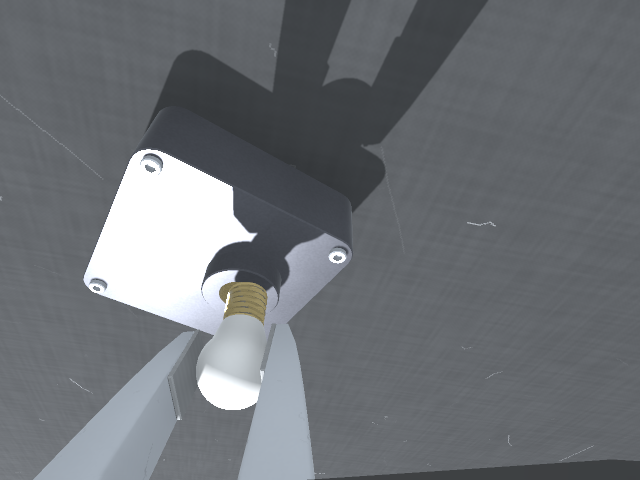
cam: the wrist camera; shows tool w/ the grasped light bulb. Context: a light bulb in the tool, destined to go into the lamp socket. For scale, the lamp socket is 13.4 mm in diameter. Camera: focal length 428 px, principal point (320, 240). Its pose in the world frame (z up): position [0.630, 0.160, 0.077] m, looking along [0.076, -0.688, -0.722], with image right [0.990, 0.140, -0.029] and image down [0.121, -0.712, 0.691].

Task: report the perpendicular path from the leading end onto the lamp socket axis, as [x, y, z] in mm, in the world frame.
[-2.8, -5.3, 0.0]
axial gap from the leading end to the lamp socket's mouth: 3 mm
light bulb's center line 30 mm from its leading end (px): (232, 387)

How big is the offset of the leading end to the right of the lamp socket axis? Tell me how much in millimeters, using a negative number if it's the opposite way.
2

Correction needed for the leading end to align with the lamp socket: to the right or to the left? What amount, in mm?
left, 2 mm
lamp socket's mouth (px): (240, 295)
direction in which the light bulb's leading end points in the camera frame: [0.01, -0.70, 0.72]
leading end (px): (248, 293)
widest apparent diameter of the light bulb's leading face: 38 px
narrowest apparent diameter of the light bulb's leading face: 24 px

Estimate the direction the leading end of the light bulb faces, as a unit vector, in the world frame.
[-0.02, 0.01, -1.00]
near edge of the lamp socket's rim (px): (242, 282)

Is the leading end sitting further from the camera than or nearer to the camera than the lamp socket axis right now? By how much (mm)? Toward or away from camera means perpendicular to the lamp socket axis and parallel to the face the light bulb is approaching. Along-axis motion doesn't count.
nearer, 6 mm

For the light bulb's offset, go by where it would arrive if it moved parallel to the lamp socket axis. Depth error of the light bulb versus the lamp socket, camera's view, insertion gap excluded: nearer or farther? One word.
nearer
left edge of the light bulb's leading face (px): (229, 290)

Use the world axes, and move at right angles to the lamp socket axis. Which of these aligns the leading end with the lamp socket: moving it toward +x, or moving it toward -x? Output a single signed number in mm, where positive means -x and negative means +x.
3
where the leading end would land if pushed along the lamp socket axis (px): (249, 285)
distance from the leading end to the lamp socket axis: 6 mm
